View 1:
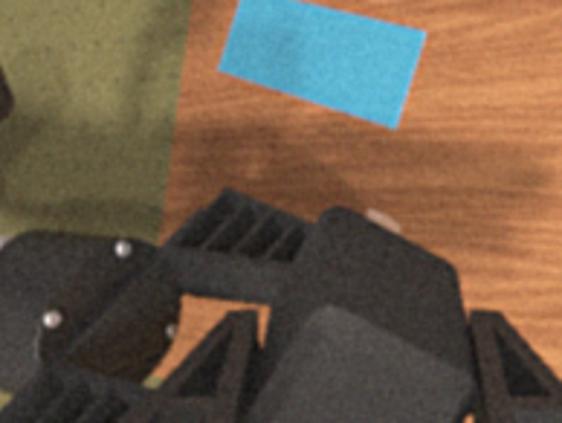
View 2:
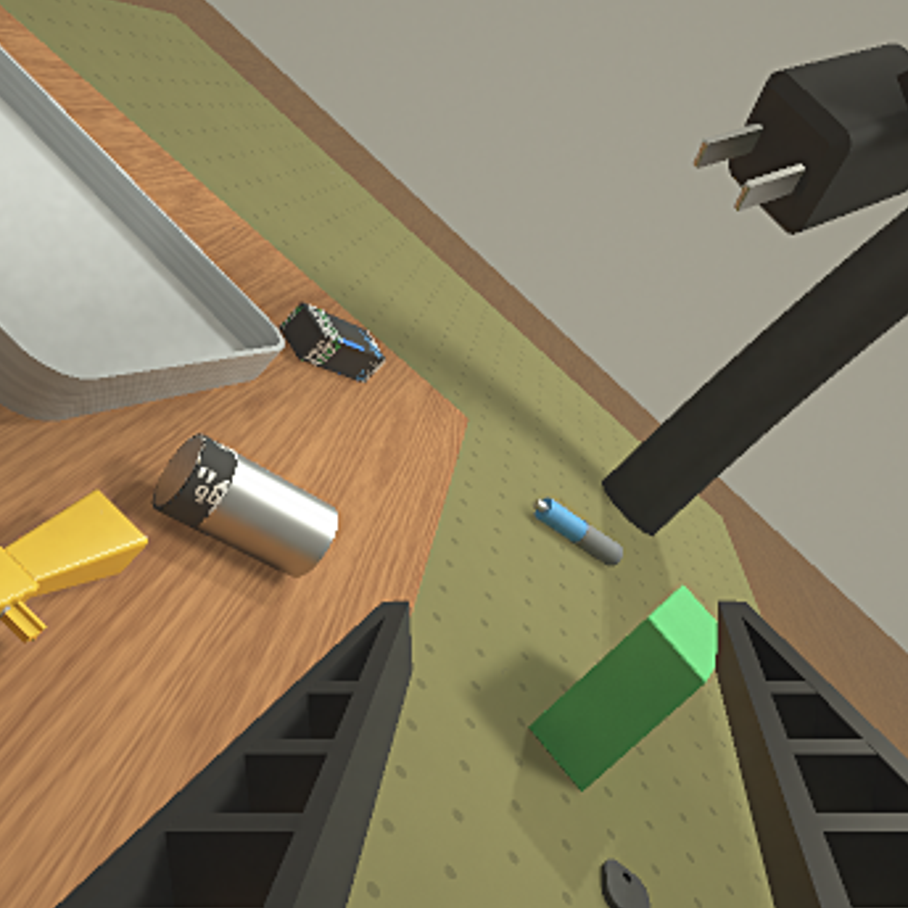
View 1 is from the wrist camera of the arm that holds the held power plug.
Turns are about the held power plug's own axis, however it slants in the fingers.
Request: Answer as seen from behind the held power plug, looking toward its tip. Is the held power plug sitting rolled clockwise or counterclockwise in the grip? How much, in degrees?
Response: Clockwise, 29.8 deg
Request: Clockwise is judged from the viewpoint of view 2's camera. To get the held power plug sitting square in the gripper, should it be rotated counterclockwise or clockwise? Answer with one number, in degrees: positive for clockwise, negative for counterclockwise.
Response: 29.8
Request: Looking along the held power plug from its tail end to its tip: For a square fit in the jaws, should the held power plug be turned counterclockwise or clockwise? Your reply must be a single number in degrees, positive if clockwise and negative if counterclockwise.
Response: -29.8
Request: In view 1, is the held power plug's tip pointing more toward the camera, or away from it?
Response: Away
